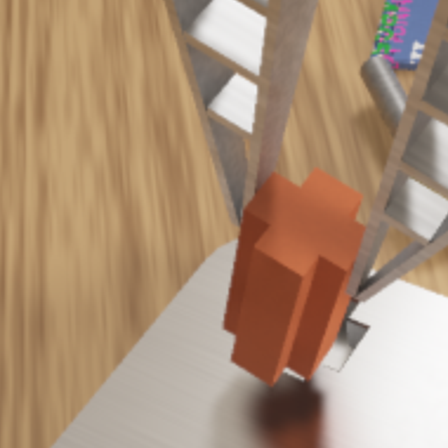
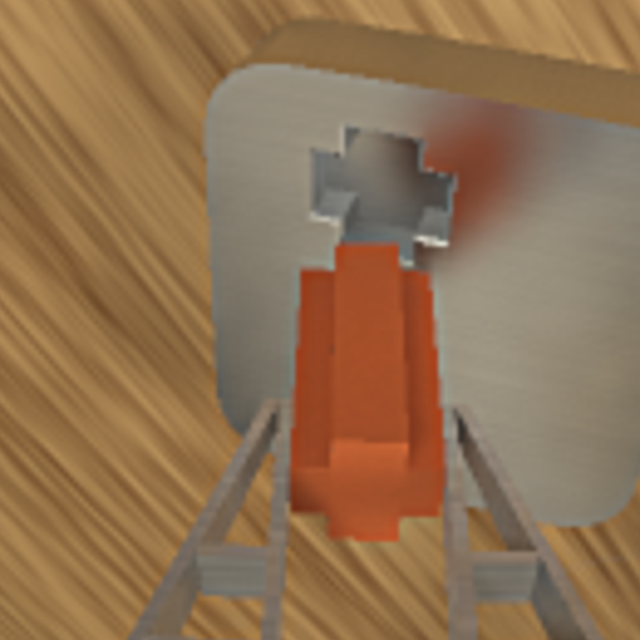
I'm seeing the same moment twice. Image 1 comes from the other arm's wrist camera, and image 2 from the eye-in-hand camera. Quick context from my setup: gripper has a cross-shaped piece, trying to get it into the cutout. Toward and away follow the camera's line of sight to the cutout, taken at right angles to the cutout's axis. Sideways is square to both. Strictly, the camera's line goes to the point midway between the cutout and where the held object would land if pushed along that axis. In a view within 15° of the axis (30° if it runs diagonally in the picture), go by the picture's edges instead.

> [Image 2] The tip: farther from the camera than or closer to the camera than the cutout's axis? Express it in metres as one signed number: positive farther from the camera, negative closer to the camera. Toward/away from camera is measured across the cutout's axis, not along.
0.0090
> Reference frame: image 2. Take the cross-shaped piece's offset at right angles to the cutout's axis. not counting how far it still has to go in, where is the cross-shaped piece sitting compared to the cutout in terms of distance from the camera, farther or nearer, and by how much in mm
farther, 9.0 mm
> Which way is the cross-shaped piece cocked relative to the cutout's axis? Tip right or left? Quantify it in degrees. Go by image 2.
17° left
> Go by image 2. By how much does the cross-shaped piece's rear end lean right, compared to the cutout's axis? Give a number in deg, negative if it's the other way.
17
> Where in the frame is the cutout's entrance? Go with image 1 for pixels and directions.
[305, 328]
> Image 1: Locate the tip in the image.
[277, 337]
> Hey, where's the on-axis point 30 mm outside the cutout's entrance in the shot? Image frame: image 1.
[289, 211]
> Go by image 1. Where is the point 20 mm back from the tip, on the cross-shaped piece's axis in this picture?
[294, 276]
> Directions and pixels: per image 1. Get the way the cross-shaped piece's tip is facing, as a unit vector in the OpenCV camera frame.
[-0.19, 0.41, 0.89]
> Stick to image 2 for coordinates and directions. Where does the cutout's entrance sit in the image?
[378, 197]
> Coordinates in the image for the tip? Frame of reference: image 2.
[364, 294]
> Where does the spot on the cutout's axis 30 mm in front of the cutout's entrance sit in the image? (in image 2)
[307, 327]
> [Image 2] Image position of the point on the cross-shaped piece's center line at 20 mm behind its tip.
[365, 397]
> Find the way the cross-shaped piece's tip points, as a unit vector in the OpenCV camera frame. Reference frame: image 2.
[0.03, -0.60, 0.80]
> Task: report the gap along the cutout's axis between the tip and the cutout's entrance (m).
0.0092
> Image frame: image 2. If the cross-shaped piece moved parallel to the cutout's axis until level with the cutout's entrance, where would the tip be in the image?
[383, 257]
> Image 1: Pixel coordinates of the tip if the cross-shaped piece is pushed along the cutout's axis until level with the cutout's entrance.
[283, 369]
